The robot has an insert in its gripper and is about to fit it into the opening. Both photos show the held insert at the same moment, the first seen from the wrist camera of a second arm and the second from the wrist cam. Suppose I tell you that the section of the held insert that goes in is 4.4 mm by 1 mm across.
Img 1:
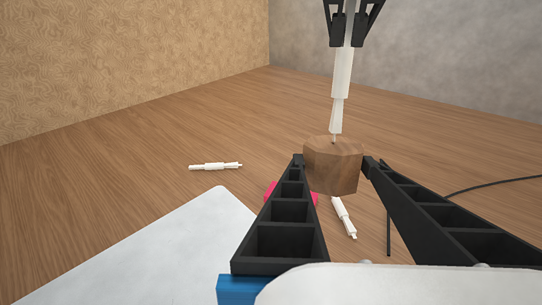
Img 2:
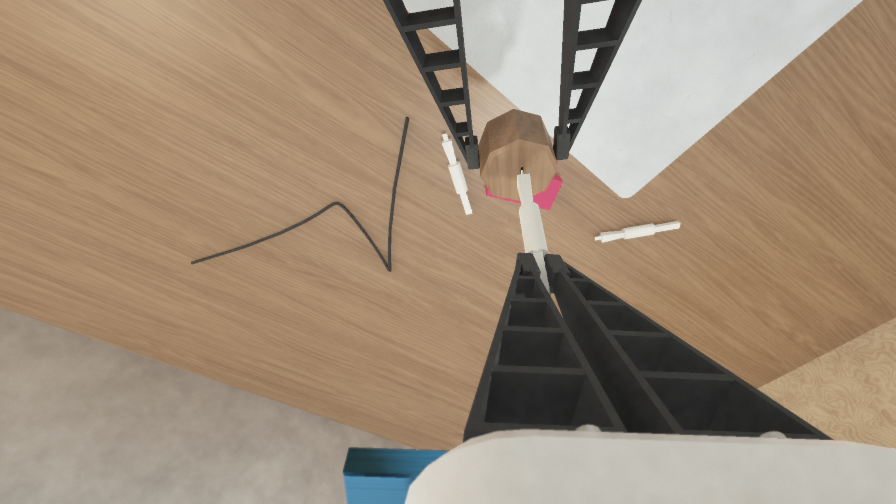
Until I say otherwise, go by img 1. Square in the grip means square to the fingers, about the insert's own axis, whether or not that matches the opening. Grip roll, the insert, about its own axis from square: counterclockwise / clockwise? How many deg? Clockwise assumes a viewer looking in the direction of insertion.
Unclear from this view: somewhere between 11° clockwise and 25° counterclockwise. A closer look or another angle would help.
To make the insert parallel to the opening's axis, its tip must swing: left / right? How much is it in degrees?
0°
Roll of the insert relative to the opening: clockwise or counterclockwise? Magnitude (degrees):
Hard to tell from this view: somewhere between 10° clockwise and 25° counterclockwise. A closer look or another angle would help.
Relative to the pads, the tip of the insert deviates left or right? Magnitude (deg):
right, 1°
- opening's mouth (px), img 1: (332, 143)
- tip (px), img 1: (333, 141)
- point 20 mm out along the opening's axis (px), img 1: (336, 115)
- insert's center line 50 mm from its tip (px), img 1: (343, 65)
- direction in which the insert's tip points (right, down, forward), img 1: [-0.02, 0.94, 0.34]
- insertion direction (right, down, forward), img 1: [-0.03, 0.94, 0.35]
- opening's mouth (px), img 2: (522, 170)
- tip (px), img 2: (521, 172)
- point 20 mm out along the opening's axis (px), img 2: (526, 194)
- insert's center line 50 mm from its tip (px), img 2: (534, 240)
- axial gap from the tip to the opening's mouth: 1.7 mm
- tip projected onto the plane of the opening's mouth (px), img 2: (521, 170)
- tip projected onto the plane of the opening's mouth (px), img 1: (333, 143)
